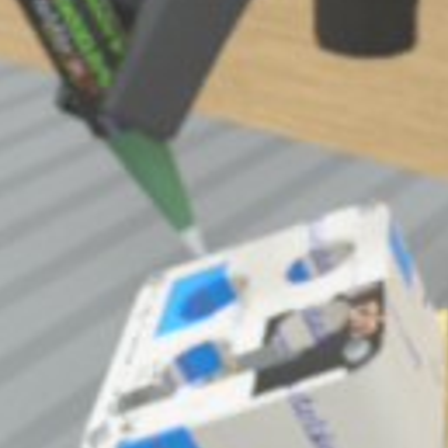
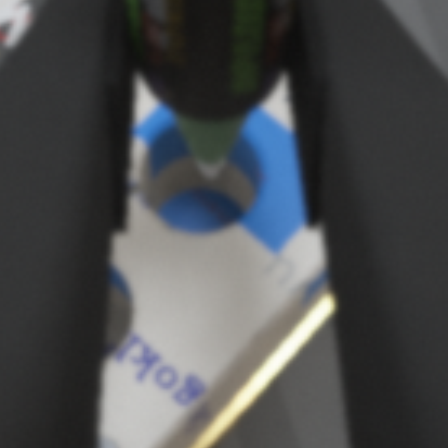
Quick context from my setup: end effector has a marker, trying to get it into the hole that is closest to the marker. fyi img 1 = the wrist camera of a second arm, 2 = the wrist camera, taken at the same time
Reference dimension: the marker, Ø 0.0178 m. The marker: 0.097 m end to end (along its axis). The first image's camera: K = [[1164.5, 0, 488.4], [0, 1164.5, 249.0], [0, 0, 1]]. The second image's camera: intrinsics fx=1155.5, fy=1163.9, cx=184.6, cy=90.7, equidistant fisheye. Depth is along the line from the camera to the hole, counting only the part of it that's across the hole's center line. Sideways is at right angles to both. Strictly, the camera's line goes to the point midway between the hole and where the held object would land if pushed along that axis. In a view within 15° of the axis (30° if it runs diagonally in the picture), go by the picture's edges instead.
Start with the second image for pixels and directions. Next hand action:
Shift the marker 2 mm to the left and 3 mm further from the camera. Then push it straight in.
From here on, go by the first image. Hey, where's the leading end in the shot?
(204, 259)
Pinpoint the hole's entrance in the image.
(212, 295)
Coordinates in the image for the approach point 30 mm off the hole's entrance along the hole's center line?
(158, 197)
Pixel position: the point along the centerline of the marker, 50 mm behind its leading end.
(108, 87)
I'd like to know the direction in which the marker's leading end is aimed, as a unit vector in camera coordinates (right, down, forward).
[0.33, 0.82, 0.47]
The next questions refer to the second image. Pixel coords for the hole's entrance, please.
(200, 172)
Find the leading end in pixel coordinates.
(210, 173)
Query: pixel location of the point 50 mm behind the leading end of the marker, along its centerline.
(211, 16)
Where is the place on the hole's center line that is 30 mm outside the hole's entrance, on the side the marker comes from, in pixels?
(199, 95)
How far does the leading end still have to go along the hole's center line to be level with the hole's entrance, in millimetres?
9 mm
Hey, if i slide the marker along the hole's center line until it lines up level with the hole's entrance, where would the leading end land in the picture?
(210, 192)
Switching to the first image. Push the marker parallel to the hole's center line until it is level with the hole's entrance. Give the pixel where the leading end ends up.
(219, 287)
